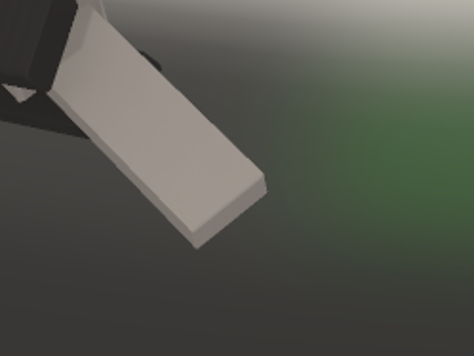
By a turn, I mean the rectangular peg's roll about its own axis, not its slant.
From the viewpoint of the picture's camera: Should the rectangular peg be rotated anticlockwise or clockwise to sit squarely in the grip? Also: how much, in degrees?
20° anticlockwise

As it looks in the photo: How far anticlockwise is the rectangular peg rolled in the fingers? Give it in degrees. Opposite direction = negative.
-20

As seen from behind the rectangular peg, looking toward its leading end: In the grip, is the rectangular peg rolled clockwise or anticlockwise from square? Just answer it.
Anticlockwise

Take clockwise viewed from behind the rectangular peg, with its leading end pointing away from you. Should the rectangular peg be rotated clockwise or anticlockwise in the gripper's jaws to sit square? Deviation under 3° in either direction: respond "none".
Clockwise
